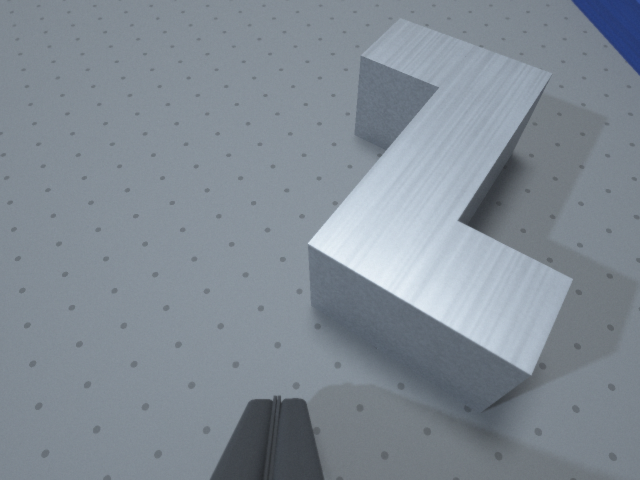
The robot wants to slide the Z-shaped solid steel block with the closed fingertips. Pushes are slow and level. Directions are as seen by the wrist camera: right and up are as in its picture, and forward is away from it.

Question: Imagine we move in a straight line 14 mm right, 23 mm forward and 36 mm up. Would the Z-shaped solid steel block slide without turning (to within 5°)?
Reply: No.

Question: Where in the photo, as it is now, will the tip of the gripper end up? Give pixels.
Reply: (334, 258)

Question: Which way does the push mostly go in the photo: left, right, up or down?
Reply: up
